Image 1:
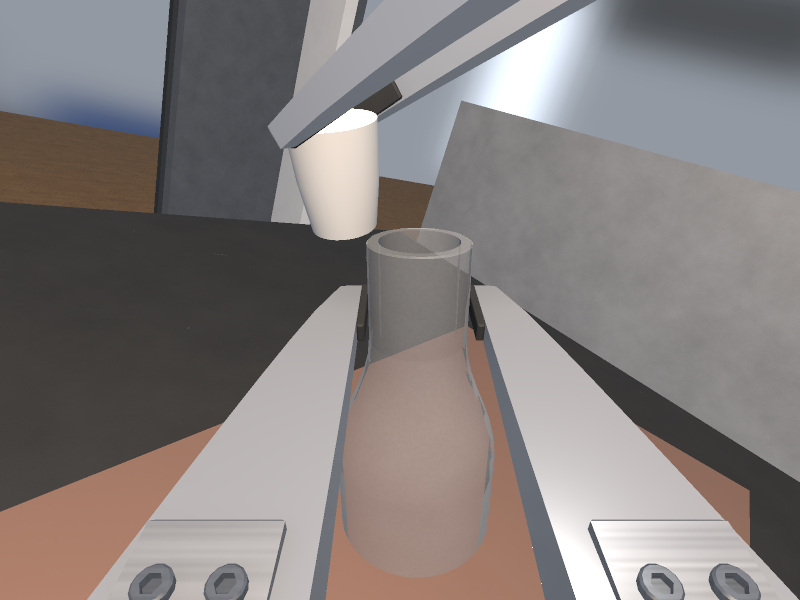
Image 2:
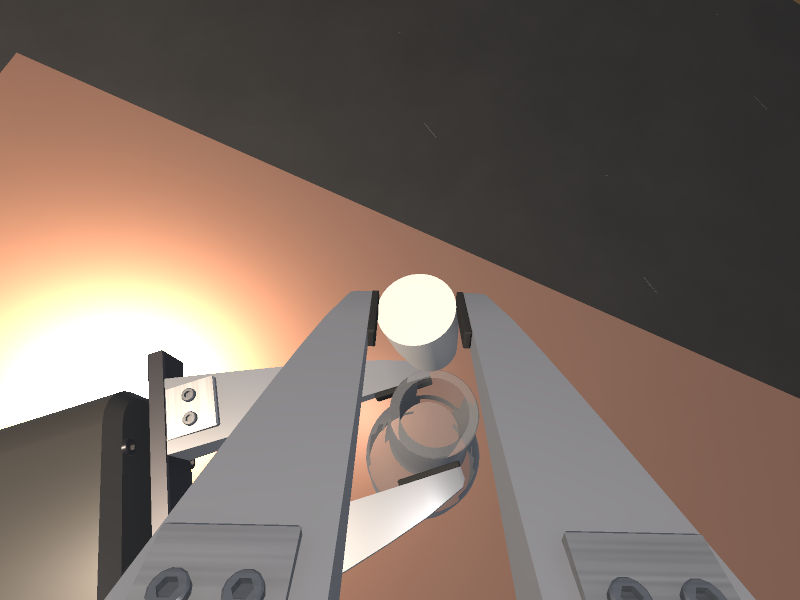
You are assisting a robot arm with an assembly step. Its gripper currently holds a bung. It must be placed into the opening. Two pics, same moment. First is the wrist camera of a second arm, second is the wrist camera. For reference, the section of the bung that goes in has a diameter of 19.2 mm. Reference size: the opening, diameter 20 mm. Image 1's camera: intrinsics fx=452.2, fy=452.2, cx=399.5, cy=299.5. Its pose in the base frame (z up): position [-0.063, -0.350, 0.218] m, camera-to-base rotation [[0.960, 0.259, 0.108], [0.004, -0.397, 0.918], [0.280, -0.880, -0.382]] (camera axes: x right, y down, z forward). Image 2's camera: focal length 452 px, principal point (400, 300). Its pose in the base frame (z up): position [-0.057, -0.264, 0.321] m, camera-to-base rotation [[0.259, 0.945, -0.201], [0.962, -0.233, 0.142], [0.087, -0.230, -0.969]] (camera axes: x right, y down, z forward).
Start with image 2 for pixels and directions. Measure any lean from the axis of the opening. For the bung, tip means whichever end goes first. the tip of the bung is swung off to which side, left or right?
right

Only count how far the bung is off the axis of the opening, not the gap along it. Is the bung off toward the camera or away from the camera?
away from the camera

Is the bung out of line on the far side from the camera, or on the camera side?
On the far side from the camera, 18.1 mm.

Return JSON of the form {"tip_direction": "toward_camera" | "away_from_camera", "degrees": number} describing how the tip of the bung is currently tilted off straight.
{"tip_direction": "away_from_camera", "degrees": 3}

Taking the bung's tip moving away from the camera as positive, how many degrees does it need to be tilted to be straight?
-3°
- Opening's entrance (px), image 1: (419, 240)
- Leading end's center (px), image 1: (344, 224)
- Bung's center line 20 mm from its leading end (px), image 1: (333, 142)
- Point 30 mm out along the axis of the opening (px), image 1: (421, 104)
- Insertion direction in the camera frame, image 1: [0.00, 0.92, 0.40]
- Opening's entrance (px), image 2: (434, 411)
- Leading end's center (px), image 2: (430, 346)
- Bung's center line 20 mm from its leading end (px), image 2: (419, 316)
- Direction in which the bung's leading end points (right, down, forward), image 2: [0.21, 0.47, 0.86]
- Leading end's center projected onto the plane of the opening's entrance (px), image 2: (429, 349)
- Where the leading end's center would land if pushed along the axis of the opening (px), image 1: (345, 235)
